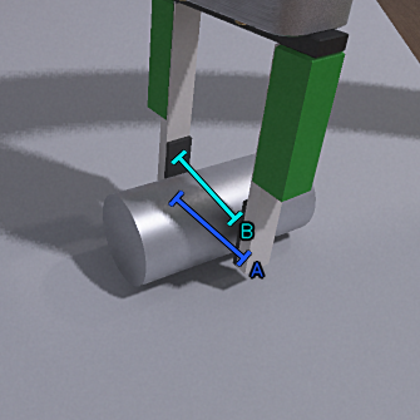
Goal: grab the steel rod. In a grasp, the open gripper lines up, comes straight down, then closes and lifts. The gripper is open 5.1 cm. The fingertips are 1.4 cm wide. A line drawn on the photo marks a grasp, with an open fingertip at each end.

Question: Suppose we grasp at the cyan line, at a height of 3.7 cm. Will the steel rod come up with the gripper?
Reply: No
